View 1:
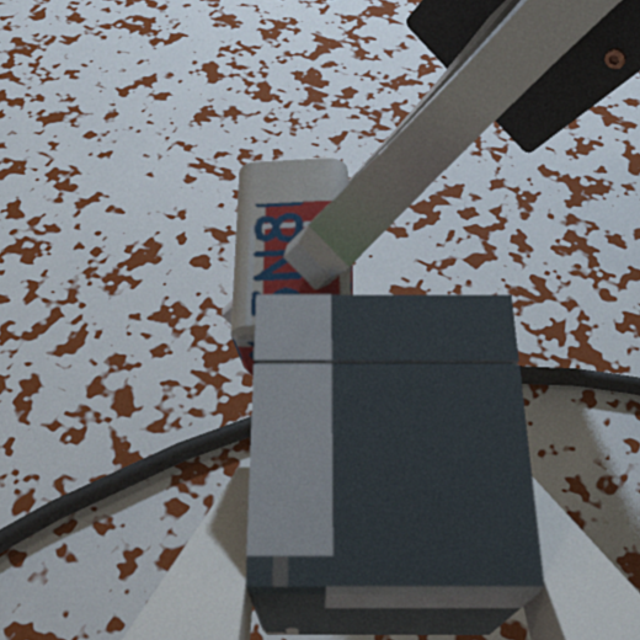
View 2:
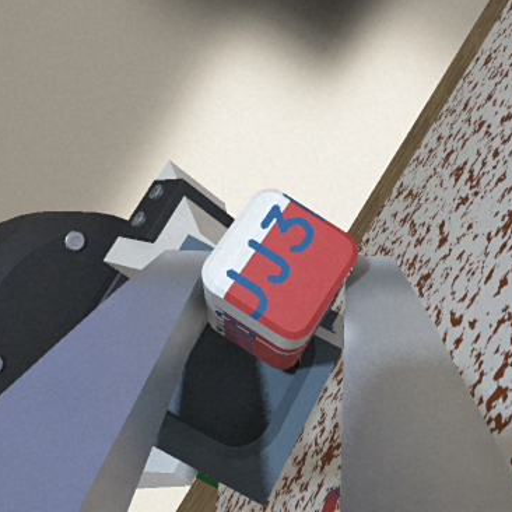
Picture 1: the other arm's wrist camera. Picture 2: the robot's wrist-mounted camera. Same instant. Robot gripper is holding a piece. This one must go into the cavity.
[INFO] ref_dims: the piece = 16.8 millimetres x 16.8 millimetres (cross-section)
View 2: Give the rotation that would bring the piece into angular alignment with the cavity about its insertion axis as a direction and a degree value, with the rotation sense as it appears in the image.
anticlockwise 5 deg
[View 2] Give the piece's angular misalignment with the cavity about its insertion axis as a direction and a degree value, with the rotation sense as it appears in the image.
clockwise 5 deg
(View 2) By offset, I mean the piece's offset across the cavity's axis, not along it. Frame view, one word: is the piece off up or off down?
up
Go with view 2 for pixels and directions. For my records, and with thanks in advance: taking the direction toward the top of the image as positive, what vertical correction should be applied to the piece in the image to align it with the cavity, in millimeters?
-9.4 mm
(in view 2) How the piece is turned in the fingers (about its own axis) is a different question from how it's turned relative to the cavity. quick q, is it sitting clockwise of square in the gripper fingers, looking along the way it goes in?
yes
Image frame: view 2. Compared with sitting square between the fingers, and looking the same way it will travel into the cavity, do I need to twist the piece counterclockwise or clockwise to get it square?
counterclockwise
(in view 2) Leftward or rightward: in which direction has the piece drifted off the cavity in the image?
Rightward
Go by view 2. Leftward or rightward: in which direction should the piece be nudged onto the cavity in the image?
Leftward
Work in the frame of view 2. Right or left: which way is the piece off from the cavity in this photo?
It's off to the right.
